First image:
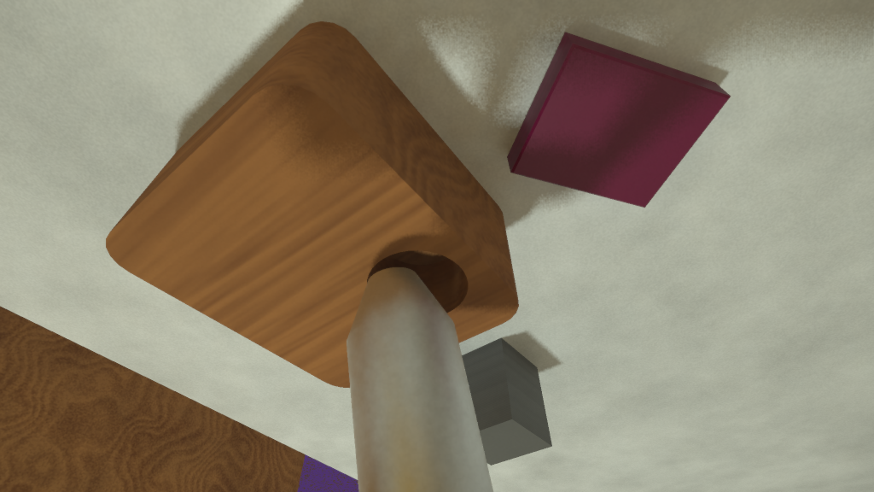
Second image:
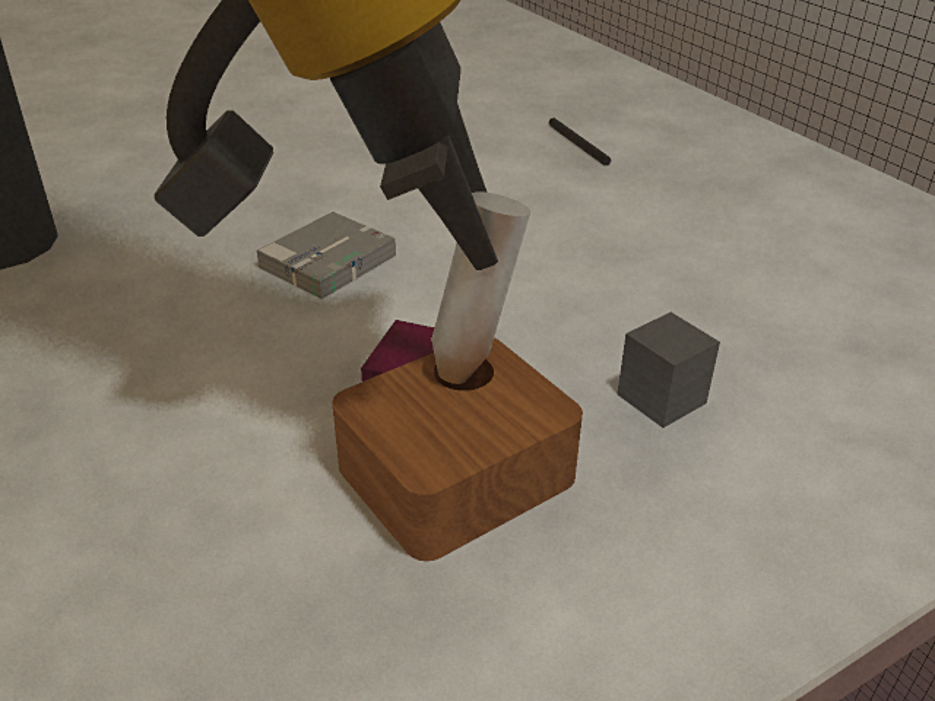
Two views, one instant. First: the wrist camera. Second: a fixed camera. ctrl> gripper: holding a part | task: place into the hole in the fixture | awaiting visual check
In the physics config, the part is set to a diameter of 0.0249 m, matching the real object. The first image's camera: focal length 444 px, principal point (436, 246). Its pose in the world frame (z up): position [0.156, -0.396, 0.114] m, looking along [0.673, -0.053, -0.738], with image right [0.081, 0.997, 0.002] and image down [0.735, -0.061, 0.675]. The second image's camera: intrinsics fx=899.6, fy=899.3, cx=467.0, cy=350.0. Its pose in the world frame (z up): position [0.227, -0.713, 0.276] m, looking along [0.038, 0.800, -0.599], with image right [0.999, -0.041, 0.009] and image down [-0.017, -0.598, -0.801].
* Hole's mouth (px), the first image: (417, 287)
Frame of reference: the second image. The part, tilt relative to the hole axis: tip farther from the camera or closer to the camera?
Closer
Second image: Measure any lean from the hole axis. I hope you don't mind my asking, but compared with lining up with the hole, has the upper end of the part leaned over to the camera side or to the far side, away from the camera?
Far side
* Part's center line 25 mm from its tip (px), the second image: (466, 324)
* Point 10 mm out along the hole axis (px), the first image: (416, 318)
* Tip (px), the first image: (392, 280)
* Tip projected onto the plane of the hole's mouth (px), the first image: (393, 275)
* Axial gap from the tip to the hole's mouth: 2 mm
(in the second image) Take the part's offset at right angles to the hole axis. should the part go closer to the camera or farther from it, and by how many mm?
farther from the camera, 6 mm
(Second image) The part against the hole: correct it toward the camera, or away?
away
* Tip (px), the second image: (452, 376)
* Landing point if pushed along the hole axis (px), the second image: (452, 379)
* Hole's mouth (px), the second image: (463, 371)
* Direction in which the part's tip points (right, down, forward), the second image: [-0.24, 0.87, 0.43]
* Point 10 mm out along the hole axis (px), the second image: (463, 353)
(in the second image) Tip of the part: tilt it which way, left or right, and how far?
14° to the right
